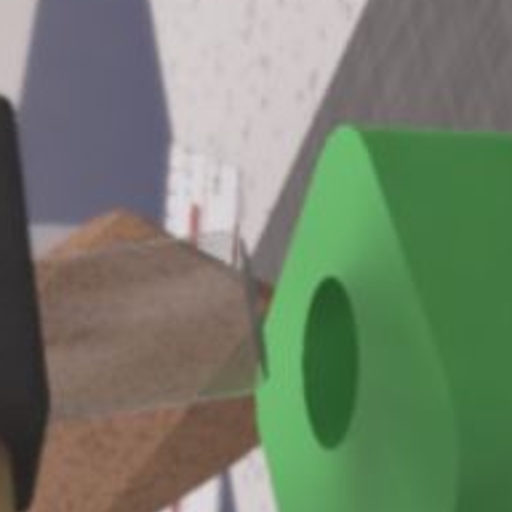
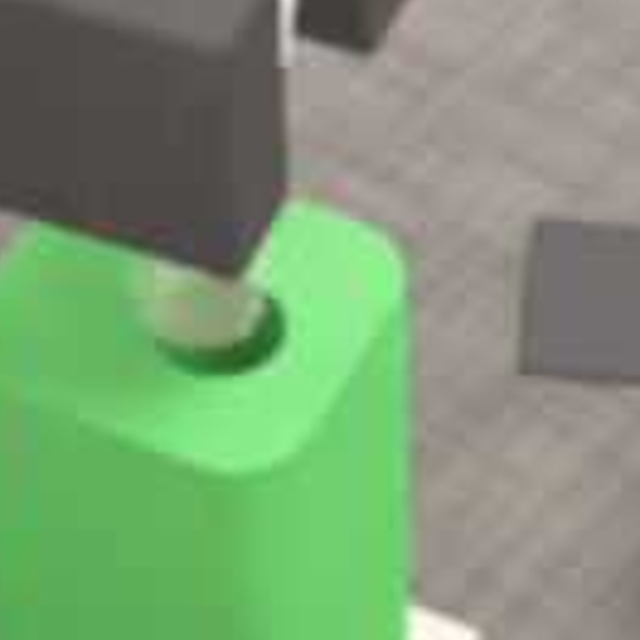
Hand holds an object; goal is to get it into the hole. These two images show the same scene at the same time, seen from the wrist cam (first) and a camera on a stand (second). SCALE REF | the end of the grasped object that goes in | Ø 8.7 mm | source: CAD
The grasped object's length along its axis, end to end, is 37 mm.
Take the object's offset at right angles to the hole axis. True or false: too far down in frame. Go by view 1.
False

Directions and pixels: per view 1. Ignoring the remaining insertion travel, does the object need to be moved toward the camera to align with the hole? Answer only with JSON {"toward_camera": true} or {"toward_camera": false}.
{"toward_camera": false}

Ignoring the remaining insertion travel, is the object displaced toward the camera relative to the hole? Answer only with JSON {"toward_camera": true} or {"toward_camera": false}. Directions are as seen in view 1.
{"toward_camera": true}

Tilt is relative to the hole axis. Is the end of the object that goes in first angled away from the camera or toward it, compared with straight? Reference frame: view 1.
toward

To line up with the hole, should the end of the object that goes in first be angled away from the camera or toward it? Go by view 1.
away

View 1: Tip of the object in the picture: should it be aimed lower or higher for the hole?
lower

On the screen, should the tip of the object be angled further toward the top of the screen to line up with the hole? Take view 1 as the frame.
No

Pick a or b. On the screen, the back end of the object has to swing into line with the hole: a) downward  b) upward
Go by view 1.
b
